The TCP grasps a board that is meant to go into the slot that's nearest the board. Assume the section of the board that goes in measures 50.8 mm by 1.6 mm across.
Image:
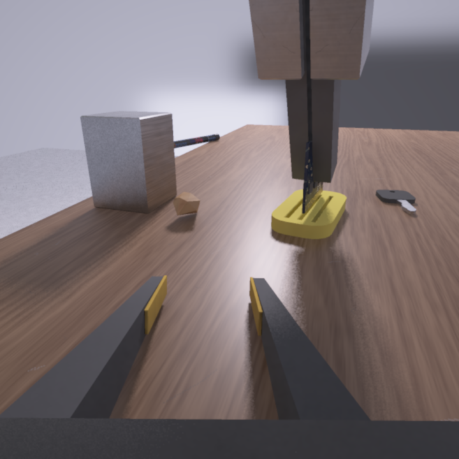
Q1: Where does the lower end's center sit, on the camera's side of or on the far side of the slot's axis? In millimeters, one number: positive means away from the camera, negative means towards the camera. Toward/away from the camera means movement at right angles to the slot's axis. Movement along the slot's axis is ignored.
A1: -1.0
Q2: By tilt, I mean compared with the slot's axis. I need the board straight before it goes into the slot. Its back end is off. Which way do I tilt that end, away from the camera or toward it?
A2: Toward the camera.
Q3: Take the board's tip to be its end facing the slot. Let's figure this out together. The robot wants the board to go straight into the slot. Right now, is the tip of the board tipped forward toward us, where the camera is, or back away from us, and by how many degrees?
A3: Forward toward us, 2 degrees.
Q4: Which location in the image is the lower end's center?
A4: (313, 201)
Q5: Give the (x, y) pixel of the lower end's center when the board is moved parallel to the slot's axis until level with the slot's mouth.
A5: (312, 206)
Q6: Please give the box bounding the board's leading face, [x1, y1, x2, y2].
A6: [301, 191, 322, 213]
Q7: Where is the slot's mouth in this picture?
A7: (310, 205)
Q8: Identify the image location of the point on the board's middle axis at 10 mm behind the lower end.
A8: (314, 185)
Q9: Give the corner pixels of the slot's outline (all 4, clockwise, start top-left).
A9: (318, 194), (321, 194), (301, 219), (297, 219)
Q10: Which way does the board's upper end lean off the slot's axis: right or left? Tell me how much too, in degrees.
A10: 1° left
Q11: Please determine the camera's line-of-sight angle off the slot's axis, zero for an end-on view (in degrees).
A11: 72
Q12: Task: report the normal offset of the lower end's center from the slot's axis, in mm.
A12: 1.5
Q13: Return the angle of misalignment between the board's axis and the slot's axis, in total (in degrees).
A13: 2
